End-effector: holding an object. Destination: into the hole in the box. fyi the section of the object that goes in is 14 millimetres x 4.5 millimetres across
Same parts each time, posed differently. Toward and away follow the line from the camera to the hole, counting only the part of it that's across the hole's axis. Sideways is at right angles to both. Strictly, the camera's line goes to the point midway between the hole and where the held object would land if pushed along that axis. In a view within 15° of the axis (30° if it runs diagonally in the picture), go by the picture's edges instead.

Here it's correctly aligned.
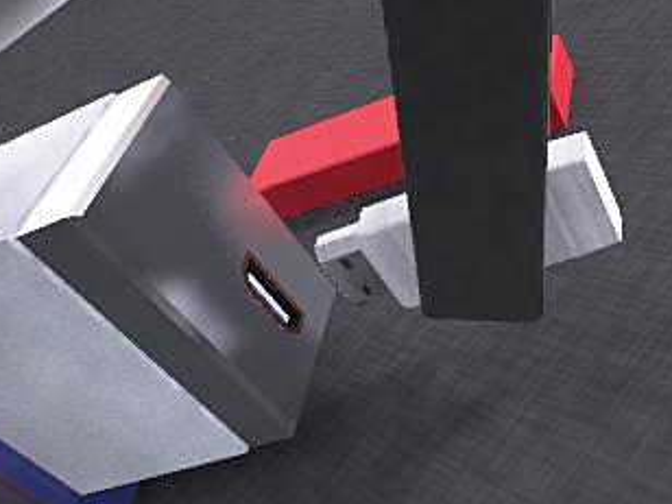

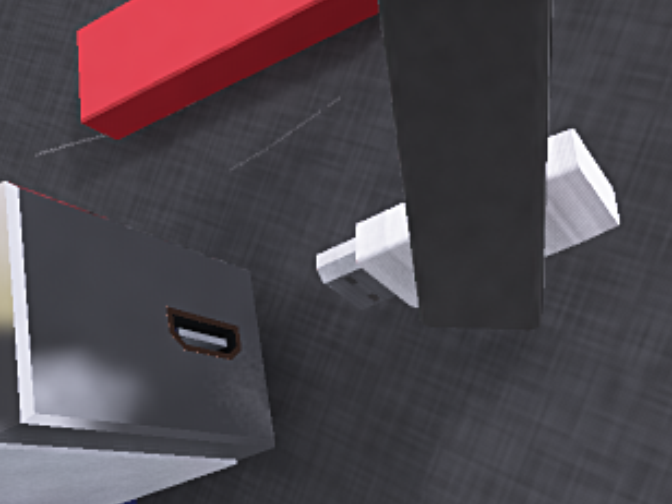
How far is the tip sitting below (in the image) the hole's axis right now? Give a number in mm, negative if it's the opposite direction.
+1.3
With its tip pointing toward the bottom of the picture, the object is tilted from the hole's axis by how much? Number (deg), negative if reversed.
0
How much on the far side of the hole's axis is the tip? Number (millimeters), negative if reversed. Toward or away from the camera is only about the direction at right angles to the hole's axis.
+2.6
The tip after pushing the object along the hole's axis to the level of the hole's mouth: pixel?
(218, 338)

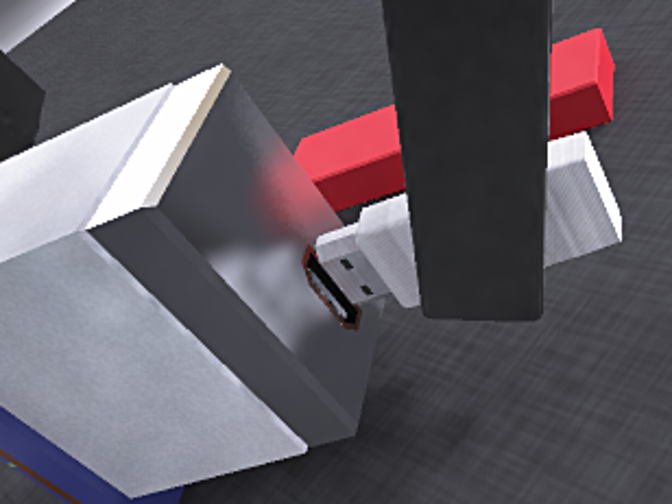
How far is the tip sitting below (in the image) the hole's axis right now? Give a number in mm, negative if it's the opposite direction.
-2.4
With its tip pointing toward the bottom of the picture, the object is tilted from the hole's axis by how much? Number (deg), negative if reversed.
0
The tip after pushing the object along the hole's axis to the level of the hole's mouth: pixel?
(327, 279)

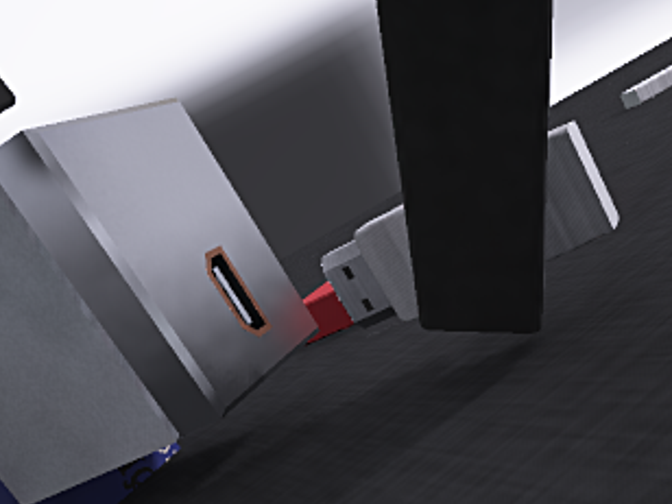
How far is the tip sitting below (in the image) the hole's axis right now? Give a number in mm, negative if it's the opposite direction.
+7.9
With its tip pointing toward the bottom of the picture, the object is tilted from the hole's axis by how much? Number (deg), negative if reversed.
0
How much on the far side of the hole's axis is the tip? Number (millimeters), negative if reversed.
+0.5
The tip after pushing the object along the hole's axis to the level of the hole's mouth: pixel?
(260, 333)

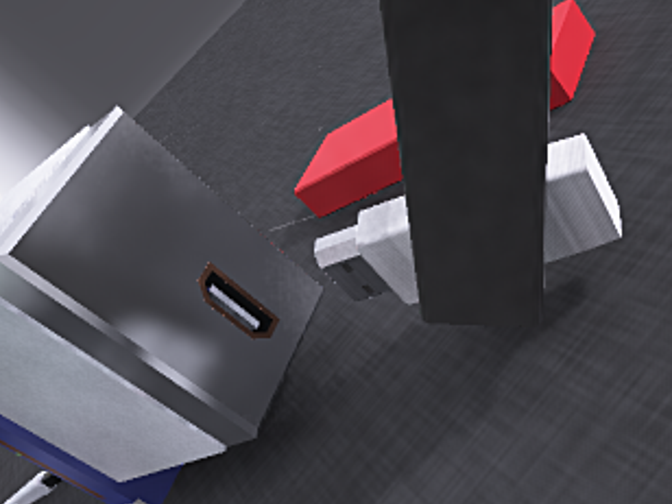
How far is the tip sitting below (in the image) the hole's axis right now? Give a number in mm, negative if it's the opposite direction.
+2.4
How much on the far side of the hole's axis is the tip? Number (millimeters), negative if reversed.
+1.8
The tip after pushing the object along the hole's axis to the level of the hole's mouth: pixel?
(250, 314)

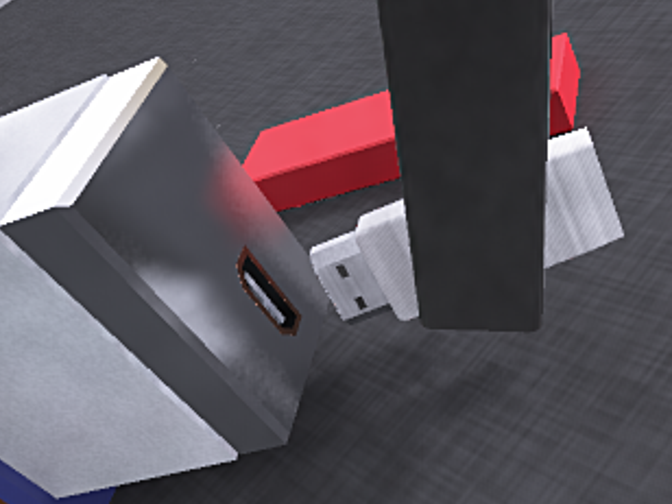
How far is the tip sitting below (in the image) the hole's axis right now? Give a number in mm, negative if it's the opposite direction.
+1.7
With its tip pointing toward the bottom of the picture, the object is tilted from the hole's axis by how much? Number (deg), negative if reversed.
+5
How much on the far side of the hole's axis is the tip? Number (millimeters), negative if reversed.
+0.8
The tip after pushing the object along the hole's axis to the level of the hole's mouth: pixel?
(274, 305)

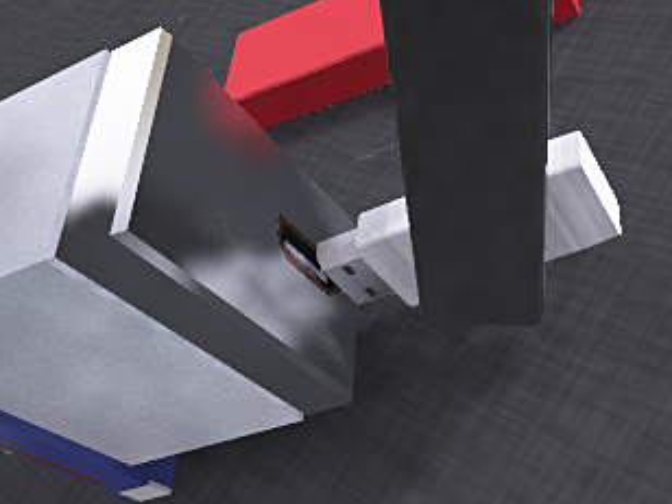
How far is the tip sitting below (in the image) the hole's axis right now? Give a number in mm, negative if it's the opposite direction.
+4.4
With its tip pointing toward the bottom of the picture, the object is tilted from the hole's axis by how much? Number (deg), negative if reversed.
+1
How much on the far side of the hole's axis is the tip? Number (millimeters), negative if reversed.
+4.2
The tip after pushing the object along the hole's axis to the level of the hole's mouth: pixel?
(331, 281)

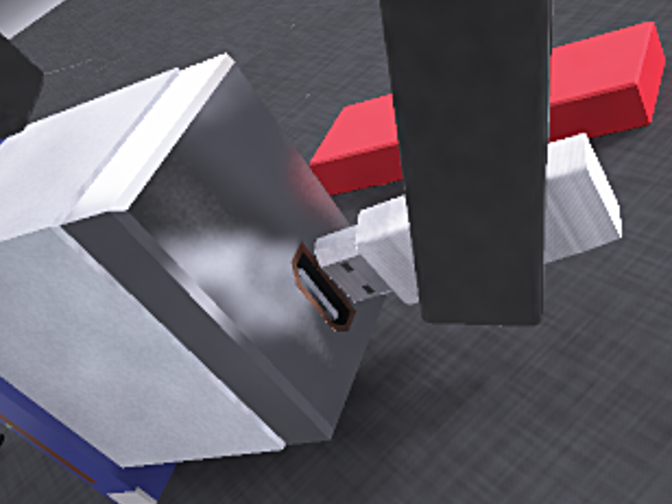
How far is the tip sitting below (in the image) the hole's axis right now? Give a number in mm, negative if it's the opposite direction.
-2.4
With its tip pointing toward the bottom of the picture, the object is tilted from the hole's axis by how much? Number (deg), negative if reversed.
+5
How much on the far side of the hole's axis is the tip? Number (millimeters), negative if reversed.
+2.6
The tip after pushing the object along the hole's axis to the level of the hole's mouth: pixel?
(328, 277)
